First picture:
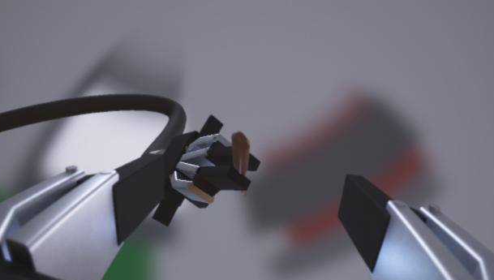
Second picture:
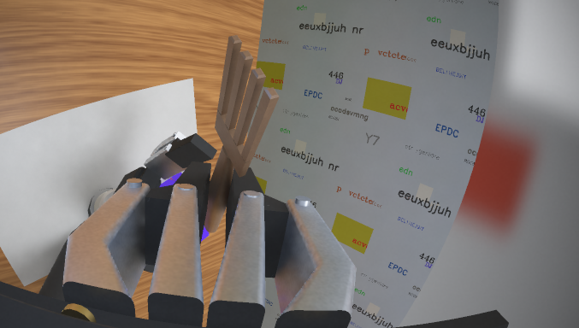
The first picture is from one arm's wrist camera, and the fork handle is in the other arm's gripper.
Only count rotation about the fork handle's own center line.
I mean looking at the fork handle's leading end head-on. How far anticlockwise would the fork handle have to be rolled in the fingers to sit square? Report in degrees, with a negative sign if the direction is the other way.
+29

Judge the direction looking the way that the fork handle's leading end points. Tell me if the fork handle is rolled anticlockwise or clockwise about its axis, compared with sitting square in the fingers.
anticlockwise

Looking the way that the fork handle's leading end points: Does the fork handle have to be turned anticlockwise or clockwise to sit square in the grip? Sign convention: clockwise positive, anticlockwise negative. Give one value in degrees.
+29

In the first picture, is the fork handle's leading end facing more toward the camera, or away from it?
toward

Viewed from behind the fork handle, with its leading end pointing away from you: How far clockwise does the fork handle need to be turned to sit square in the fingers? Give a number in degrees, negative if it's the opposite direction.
+29
